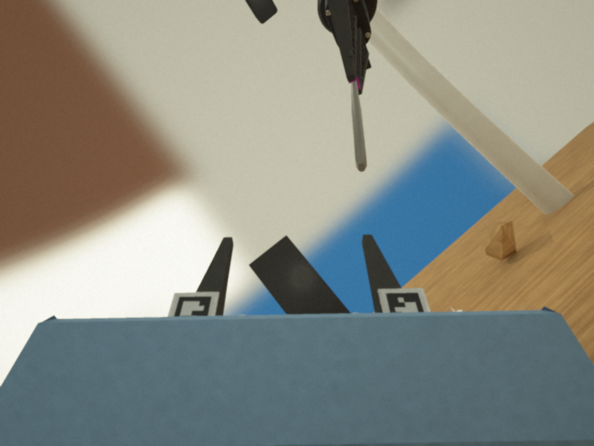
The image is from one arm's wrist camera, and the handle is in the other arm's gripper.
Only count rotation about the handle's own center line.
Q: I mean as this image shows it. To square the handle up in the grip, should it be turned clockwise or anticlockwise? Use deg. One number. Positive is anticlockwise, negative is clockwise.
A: 15

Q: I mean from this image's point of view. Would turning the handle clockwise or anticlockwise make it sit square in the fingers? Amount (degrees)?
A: Anticlockwise, 15 degrees

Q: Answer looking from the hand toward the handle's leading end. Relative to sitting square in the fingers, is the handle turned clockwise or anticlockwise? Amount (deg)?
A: Anticlockwise, 15 degrees

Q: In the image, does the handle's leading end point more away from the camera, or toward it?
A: Toward

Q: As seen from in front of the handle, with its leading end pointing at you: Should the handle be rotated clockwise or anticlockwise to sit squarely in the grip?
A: Anticlockwise
